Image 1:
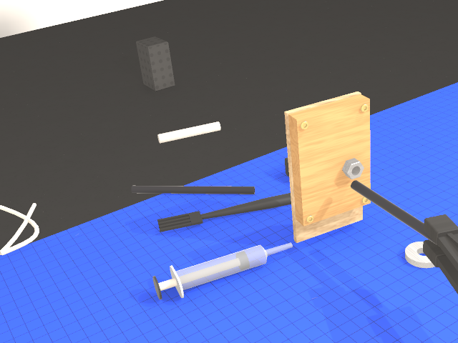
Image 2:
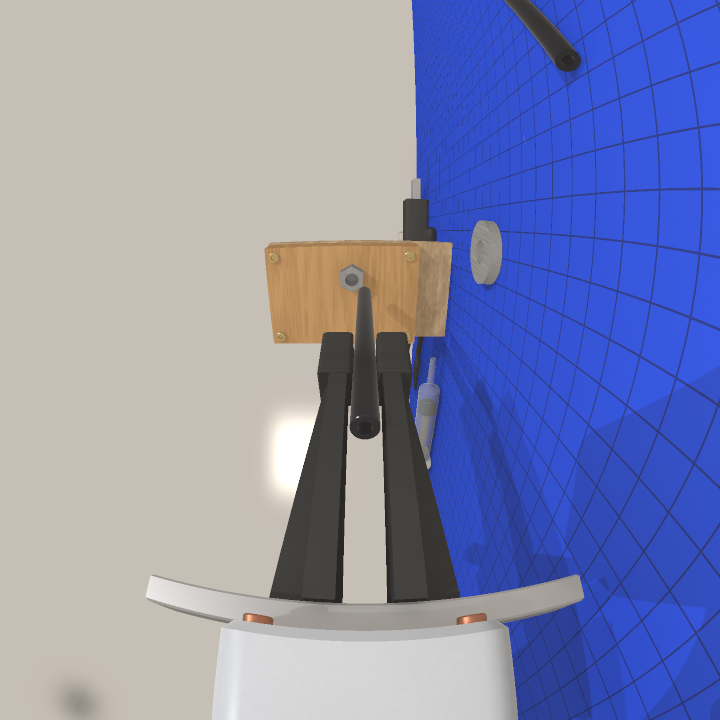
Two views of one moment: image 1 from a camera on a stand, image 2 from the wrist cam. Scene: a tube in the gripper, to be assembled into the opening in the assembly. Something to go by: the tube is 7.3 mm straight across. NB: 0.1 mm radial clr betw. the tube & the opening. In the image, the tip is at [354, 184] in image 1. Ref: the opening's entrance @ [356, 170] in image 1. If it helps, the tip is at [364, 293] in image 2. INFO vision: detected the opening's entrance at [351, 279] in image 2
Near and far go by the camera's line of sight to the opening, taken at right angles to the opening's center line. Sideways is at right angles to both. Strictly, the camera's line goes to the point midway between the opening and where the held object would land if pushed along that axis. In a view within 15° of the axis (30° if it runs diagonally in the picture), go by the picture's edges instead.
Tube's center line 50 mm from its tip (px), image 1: [398, 213]
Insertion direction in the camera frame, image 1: [-0.40, -0.38, 0.83]
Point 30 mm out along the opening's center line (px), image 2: [349, 296]
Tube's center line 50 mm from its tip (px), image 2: [364, 323]
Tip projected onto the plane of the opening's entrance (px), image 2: [364, 289]
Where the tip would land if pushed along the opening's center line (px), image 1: [349, 181]

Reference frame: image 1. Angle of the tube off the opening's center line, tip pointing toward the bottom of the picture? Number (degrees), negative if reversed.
2

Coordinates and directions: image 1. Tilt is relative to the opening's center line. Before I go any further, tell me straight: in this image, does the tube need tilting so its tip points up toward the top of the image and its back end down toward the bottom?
Yes

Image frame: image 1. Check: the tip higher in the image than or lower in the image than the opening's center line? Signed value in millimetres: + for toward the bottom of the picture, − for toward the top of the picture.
9.2

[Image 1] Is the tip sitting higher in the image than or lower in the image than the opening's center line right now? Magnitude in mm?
Lower, 9.2 mm

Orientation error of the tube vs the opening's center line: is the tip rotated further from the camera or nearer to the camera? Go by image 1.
Nearer

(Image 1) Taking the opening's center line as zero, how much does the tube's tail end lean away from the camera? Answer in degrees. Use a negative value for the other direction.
2

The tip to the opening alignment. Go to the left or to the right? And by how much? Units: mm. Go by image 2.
Left, 7.6 mm

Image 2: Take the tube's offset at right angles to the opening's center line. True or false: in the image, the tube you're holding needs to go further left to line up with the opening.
True
